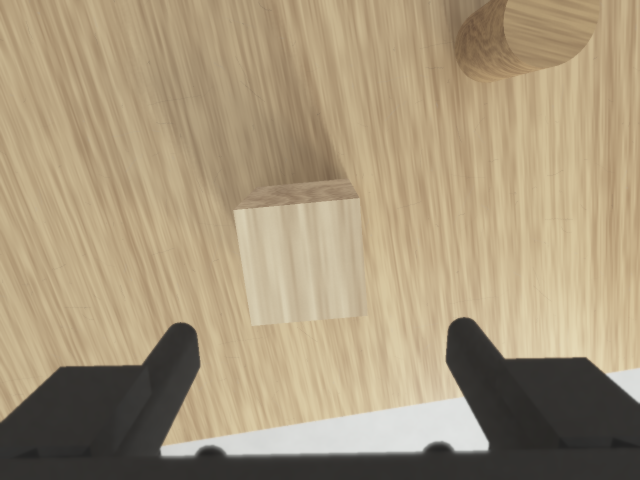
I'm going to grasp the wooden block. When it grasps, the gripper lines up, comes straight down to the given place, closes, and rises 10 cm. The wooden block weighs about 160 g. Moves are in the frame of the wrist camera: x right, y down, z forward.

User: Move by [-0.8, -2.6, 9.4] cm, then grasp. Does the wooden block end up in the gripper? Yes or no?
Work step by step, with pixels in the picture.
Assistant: Open fingertips: [238, 253] and [377, 250]
Their height above the table: 5.2 cm
Way in: clear.
The fingers overlap it by 2.2 cm from their tips.
Width at the pads: 6.0 cm
Once gripped, the pads press on it about 5° from head-on.
Weight: about 160 g
Center of mass: [305, 243], 0.1 cm horizontally from the middle of where it's gripped
The pads can hold that.
Answer: Yes

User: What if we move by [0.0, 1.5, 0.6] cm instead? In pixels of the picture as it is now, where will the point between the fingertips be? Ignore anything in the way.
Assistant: [322, 387]

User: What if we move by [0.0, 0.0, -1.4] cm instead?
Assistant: [322, 358]

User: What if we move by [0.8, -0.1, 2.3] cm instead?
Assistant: [343, 325]

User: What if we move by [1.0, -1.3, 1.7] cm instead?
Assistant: [350, 294]
